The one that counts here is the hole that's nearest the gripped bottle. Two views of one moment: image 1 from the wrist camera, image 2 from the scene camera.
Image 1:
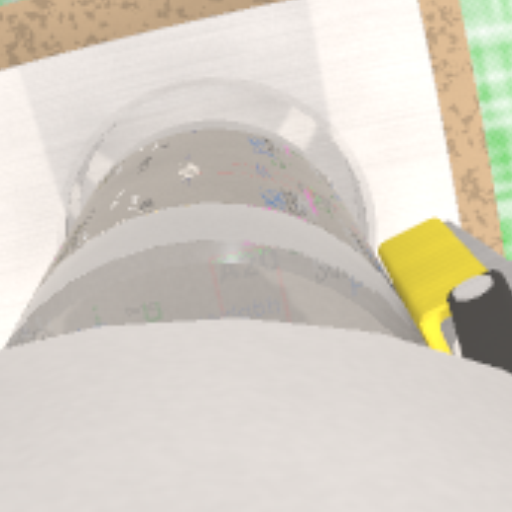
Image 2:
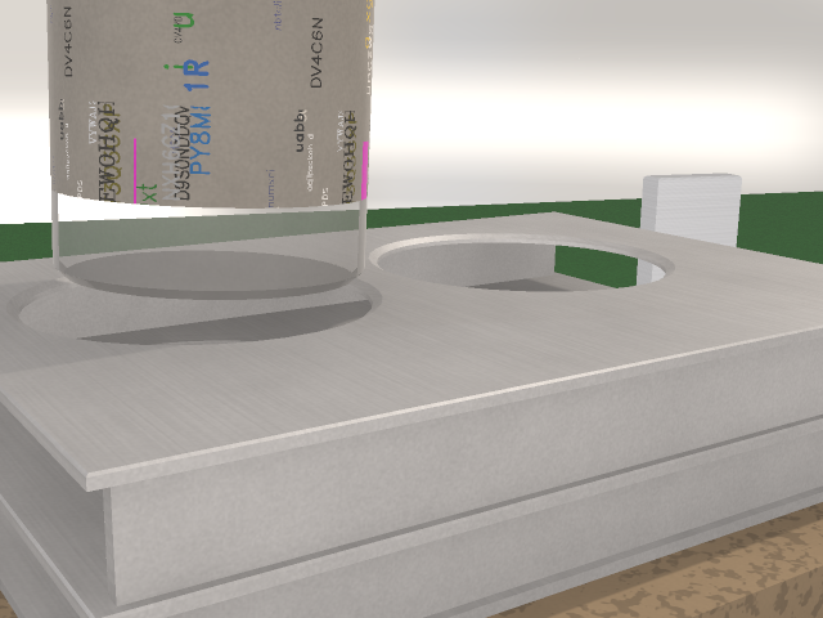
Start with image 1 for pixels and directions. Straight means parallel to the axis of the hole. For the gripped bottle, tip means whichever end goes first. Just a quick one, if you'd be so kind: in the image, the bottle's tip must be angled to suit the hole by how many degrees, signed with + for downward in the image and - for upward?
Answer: +2.2°
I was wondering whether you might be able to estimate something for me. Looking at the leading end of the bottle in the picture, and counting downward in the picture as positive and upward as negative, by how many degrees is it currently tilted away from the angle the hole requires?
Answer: -2.2°
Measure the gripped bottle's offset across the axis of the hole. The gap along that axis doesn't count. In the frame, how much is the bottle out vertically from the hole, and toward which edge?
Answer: 2.6 mm, toward the bottom edge
